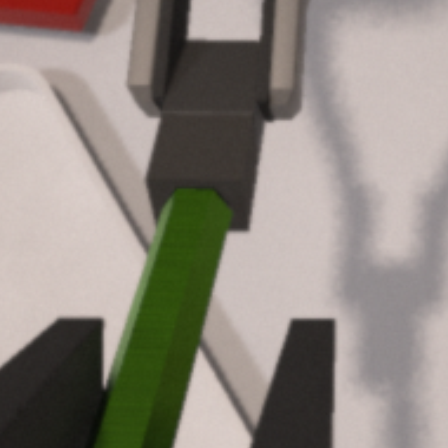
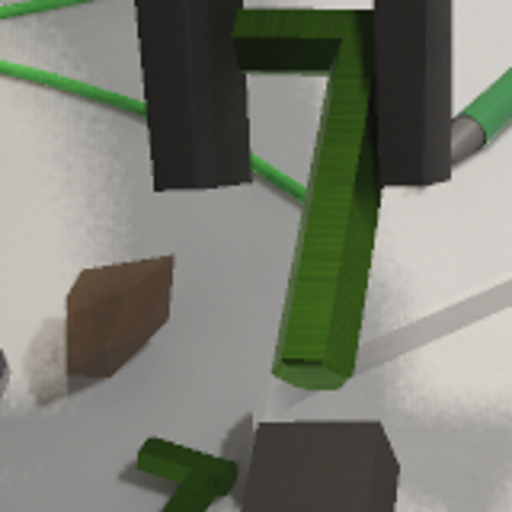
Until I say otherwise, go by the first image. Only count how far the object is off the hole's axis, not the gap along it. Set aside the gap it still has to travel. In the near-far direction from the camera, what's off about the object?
It's too near the camera.
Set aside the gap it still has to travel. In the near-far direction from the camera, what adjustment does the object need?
Move it farther from the camera.
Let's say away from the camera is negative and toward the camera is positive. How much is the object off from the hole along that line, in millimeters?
+6.3 mm
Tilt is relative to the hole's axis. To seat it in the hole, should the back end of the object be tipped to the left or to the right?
right
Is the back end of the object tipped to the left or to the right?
left
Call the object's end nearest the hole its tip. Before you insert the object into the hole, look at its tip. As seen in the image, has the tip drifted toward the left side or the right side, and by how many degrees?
The right side, 4 degrees
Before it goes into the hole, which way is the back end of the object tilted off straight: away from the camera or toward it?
The back end is tilted 6° toward the camera.
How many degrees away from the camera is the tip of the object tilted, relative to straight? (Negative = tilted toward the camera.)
6°
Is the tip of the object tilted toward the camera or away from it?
away
